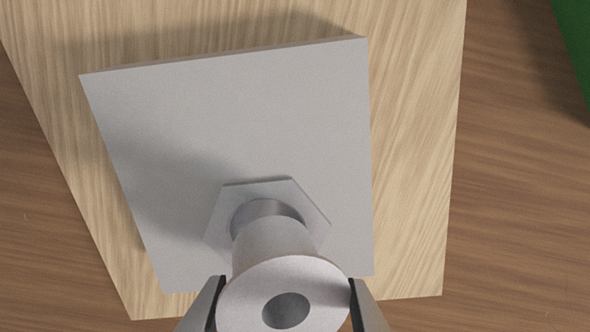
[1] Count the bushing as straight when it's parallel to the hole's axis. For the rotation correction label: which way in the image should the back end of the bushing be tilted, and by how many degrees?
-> Left, 12°
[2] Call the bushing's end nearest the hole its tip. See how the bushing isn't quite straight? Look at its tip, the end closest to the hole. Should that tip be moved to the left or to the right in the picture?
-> Right
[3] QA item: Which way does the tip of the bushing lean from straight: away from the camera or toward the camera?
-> The tip leans 2° away from the camera.
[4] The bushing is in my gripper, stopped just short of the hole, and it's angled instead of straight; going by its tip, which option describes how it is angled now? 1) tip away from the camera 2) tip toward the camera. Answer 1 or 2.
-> 1
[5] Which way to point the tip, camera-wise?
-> Toward the camera.
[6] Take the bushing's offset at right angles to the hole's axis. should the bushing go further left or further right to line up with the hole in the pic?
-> further left
